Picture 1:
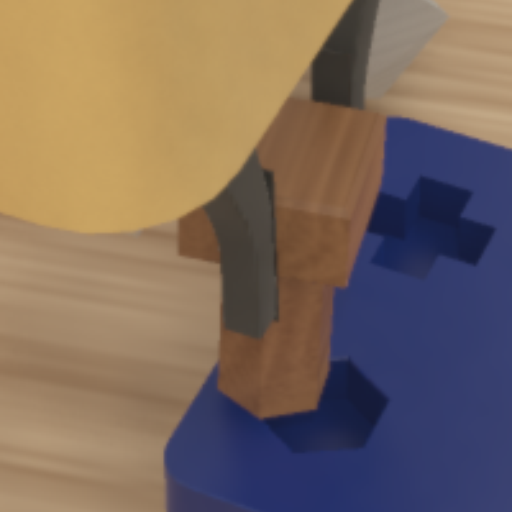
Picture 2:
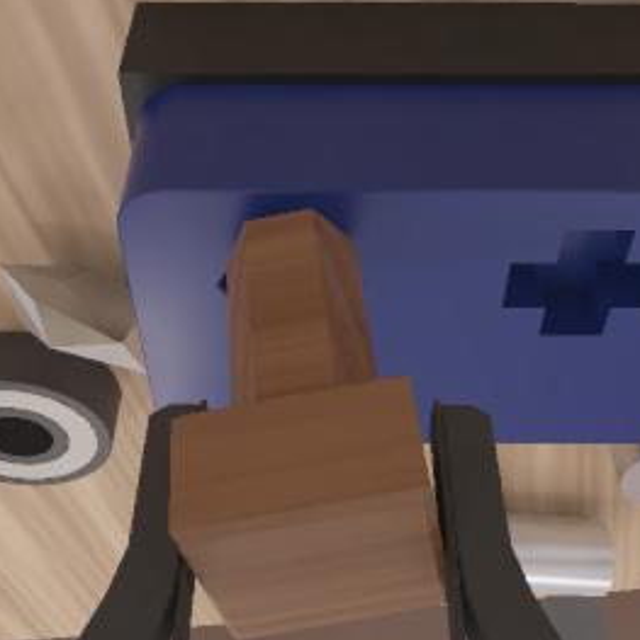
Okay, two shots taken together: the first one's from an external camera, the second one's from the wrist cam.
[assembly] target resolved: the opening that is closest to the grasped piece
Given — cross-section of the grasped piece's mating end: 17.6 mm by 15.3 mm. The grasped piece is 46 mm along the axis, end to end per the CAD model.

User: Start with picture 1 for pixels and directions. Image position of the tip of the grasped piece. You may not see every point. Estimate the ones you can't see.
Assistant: [273, 382]
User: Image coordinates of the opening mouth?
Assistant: [321, 403]
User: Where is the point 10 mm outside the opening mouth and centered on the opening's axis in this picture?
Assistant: [321, 359]
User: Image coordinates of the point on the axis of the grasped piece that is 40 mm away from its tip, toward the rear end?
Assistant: [283, 178]
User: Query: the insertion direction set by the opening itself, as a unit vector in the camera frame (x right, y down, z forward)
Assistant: [0.03, 0.78, 0.62]
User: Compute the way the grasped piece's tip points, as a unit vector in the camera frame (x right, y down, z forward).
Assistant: [-0.01, 0.84, 0.55]
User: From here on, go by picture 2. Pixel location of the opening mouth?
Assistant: [290, 285]
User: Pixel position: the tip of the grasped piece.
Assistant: [289, 251]
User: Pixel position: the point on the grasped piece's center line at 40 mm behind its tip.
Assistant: [317, 522]
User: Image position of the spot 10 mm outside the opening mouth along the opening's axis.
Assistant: [288, 341]
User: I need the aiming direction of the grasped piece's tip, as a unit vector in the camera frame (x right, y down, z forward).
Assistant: [-0.10, -0.69, 0.72]
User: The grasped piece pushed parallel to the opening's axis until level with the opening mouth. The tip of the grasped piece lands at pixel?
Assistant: [290, 246]
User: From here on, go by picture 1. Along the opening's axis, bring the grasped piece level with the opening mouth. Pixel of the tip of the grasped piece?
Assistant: [273, 386]
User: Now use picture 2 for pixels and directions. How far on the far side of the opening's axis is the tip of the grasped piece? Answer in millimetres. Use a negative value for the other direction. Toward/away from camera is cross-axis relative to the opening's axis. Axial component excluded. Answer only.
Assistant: -8.0
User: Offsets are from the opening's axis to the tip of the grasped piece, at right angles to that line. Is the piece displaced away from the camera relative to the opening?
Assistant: No
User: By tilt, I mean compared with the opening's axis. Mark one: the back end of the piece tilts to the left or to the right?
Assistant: right
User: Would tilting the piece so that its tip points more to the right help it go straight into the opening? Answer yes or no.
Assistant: yes
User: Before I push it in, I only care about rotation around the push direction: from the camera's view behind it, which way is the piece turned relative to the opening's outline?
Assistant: Counterclockwise
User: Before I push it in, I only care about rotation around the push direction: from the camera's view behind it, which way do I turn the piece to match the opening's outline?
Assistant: Clockwise
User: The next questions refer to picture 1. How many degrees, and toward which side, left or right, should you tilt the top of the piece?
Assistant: 2 degrees, left
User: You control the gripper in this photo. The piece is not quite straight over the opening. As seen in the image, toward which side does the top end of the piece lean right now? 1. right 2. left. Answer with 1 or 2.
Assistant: 1
